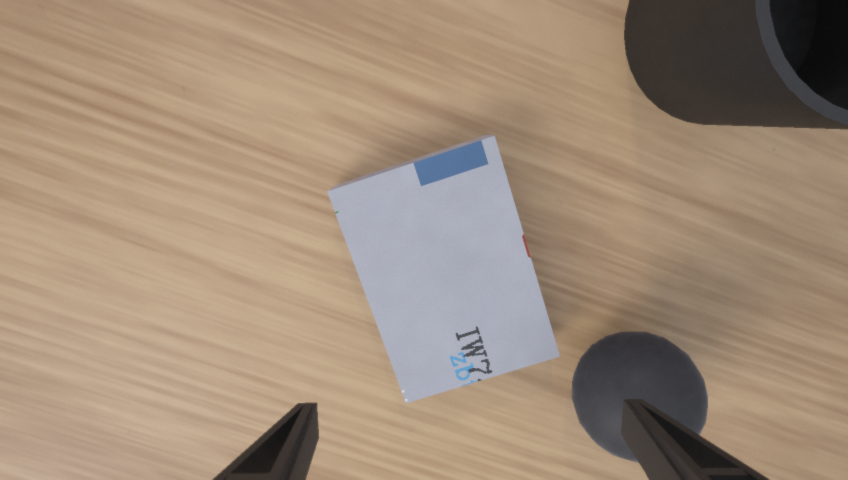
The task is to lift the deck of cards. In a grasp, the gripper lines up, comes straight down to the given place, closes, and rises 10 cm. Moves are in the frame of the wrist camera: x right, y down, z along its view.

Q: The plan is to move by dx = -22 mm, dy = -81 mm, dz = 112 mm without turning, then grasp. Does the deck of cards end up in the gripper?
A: No.

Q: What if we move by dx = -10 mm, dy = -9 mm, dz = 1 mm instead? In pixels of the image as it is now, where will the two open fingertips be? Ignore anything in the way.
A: [274, 373] and [574, 370]

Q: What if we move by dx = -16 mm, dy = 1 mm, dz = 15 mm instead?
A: [265, 403] and [533, 400]
